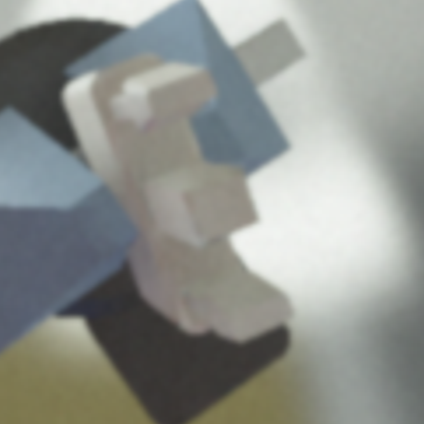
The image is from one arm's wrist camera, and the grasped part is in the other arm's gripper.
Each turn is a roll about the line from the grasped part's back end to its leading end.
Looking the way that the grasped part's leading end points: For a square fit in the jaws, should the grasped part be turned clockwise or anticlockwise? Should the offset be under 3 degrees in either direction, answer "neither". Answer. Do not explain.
clockwise
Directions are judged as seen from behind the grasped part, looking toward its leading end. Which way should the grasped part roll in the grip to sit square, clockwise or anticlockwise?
clockwise
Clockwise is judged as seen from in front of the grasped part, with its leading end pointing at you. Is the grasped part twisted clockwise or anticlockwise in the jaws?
clockwise
